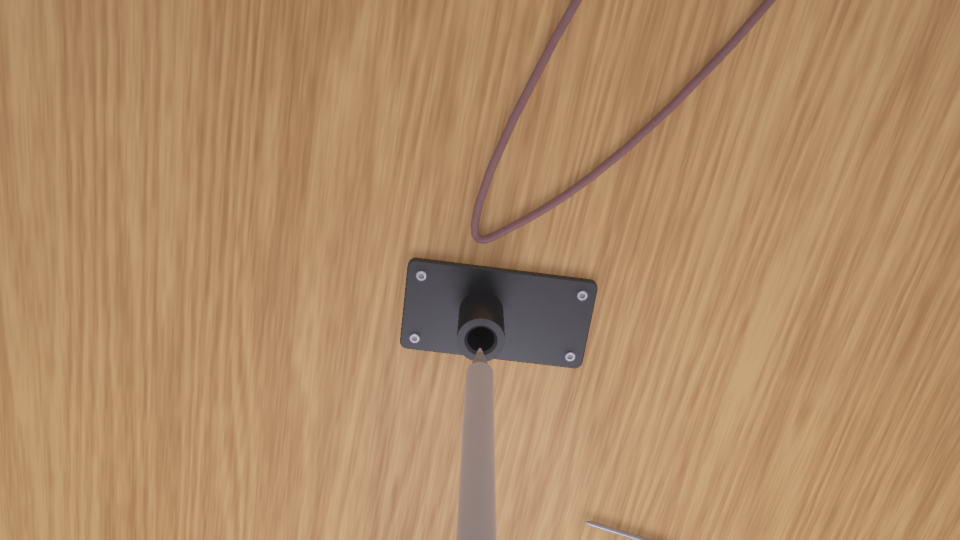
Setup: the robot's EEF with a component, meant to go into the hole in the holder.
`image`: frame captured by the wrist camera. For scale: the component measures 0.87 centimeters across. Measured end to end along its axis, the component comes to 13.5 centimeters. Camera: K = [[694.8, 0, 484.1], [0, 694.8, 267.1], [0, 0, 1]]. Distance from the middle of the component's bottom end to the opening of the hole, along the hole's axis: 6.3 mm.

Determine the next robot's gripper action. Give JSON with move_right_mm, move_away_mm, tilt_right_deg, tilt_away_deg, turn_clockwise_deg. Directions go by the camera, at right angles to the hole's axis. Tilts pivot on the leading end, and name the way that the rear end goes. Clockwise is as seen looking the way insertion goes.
{"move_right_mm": 0.2, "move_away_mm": 0.0, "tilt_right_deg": 0, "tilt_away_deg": 0, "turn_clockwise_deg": 0}
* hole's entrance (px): (480, 340)
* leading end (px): (480, 349)
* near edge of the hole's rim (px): (481, 328)
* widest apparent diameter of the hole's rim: 28 px
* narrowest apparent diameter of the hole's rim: 25 px
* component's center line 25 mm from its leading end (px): (479, 388)
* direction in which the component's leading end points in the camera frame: [0.00, -0.35, 0.93]
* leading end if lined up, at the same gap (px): (480, 349)
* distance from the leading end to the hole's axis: 0 mm
